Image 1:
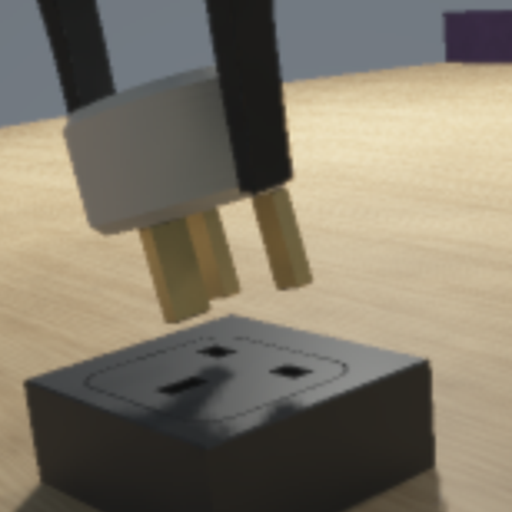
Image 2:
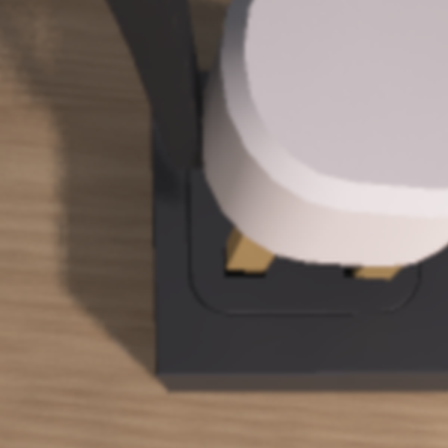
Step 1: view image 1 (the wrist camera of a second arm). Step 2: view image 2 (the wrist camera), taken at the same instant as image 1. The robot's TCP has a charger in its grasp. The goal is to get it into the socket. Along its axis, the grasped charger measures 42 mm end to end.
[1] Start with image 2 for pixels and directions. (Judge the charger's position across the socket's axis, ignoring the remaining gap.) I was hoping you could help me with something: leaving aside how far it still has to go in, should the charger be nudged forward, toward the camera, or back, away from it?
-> back
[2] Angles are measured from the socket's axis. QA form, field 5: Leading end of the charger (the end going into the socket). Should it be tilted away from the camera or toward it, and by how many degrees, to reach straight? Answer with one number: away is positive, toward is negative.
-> 4°
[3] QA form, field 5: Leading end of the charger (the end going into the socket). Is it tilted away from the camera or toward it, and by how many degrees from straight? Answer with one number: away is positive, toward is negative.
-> -4°
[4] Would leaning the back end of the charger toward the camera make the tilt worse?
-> No
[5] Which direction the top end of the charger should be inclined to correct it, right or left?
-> It should be inclined to the left.
